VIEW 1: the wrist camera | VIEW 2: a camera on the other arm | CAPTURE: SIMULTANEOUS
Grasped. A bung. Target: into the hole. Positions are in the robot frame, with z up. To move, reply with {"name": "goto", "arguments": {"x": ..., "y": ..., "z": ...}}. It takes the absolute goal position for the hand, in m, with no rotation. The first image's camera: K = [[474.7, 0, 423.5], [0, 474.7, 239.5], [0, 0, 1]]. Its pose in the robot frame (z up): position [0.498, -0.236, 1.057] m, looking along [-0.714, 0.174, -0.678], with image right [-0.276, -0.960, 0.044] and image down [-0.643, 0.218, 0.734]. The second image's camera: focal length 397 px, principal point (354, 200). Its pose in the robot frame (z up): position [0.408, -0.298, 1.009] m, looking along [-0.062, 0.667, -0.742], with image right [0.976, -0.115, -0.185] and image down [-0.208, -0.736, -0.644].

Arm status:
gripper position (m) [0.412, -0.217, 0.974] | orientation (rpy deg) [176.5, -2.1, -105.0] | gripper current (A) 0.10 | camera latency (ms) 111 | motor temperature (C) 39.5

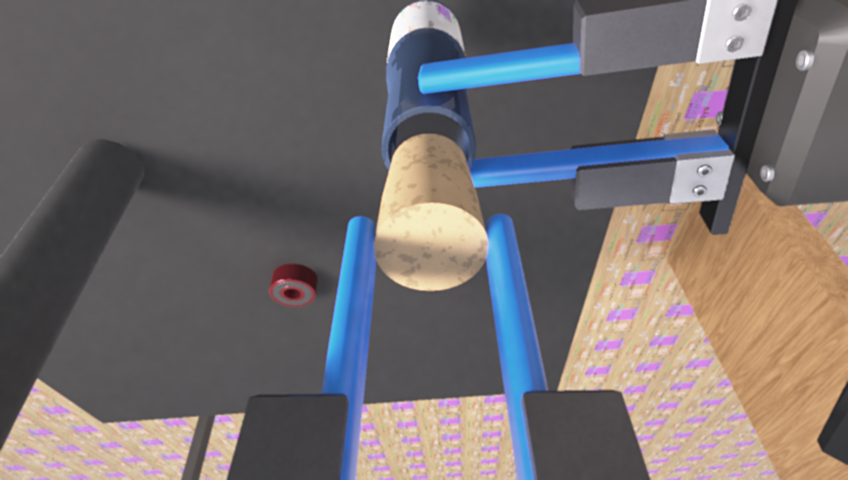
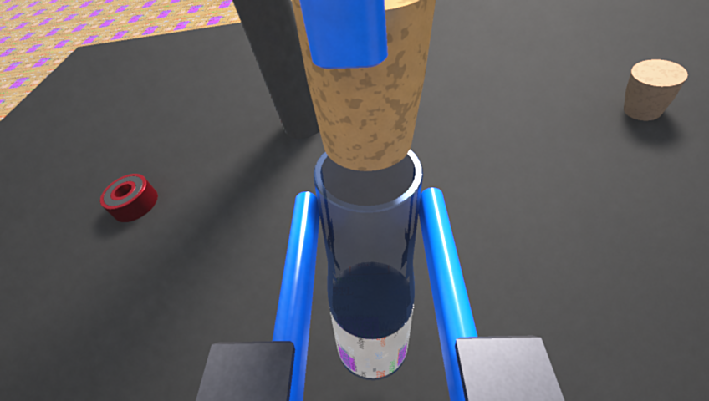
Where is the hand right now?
[0.412, -0.217, 0.974]

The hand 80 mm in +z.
{"name": "goto", "arguments": {"x": 0.412, "y": -0.217, "z": 1.054}}

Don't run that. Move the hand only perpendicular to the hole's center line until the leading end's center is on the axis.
{"name": "goto", "arguments": {"x": 0.412, "y": -0.217, "z": 0.974}}
